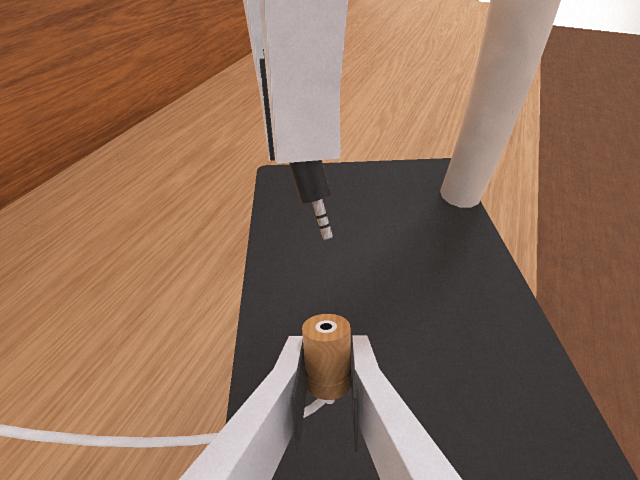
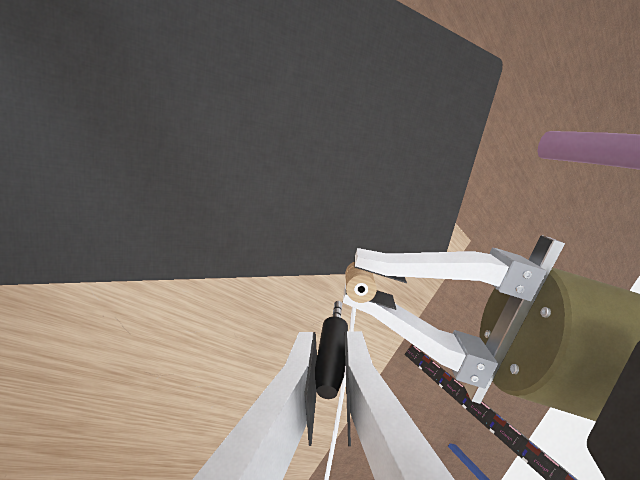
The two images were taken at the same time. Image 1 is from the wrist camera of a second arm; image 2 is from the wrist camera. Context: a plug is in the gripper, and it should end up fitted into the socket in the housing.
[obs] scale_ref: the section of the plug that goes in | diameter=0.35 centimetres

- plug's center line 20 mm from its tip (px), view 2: x=333, y=337
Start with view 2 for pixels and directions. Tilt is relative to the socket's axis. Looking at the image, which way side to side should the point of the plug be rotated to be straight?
Left
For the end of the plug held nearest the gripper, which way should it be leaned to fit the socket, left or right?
right
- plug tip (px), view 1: x=328, y=238
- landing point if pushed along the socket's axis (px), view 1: x=331, y=306
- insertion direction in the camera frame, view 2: [0.06, -0.27, 0.96]
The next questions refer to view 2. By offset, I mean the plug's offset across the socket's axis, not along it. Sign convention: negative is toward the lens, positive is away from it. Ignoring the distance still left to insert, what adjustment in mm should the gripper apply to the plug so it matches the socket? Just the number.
6
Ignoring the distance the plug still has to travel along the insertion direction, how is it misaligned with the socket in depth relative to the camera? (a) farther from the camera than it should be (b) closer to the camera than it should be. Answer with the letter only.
b
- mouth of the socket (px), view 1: x=326, y=326
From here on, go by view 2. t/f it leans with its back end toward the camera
false
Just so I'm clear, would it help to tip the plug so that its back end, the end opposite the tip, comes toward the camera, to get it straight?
Yes
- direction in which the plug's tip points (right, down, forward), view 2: [0.13, -0.47, 0.87]
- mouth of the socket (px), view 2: x=361, y=289
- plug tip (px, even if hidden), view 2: x=338, y=303
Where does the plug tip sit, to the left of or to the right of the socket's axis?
left
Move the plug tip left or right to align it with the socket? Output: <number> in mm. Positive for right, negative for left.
11
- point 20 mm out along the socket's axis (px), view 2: x=364, y=307
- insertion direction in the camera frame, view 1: [0.05, 0.95, 0.31]
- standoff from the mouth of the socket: 26 mm
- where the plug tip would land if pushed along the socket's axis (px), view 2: x=338, y=280
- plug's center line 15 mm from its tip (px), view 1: x=315, y=195
